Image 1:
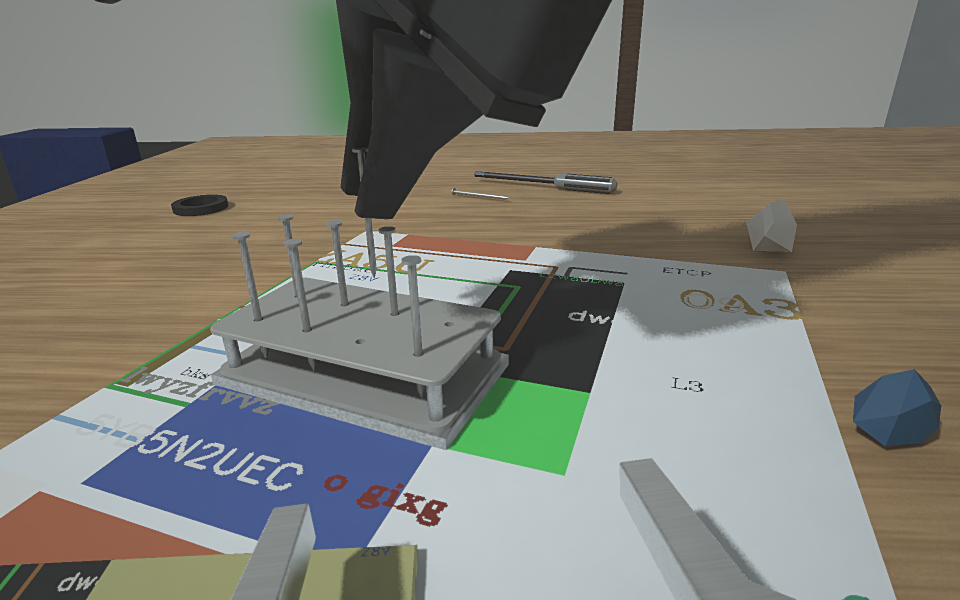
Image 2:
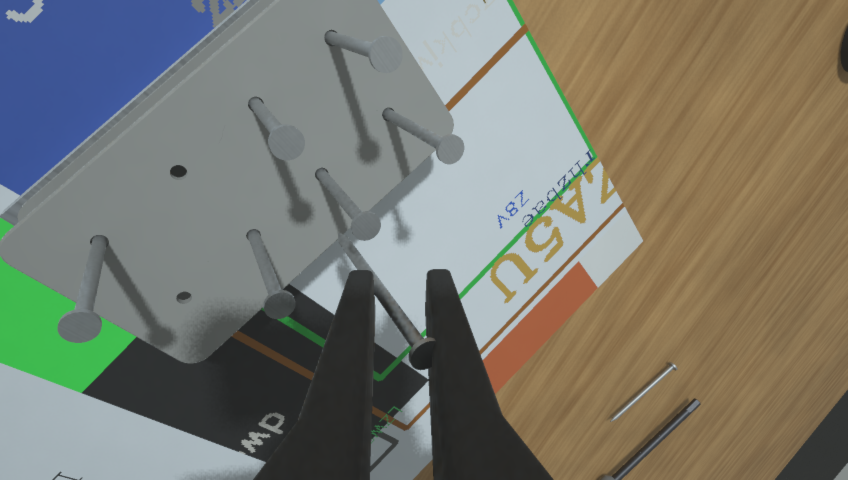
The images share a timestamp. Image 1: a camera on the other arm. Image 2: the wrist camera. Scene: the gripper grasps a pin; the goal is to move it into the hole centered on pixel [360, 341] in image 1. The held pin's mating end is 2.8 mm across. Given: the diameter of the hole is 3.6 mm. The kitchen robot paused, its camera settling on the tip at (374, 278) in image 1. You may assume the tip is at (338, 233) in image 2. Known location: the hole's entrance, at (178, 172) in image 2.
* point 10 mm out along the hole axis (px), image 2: (180, 187)
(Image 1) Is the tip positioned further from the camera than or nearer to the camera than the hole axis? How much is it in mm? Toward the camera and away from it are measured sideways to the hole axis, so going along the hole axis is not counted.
38.0 mm further
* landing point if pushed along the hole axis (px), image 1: (376, 295)
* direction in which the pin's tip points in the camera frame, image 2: [-0.43, -0.41, 0.80]
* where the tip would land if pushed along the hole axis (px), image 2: (330, 221)
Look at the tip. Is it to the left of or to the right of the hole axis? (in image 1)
right
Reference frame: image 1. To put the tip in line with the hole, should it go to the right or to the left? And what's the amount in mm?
7.8 mm left
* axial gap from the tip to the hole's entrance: 7.8 mm
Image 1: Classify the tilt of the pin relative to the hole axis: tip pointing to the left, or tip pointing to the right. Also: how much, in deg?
0°
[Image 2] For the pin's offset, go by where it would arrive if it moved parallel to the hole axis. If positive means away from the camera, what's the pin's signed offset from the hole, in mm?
+27.2 mm
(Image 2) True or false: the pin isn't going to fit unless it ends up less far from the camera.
True
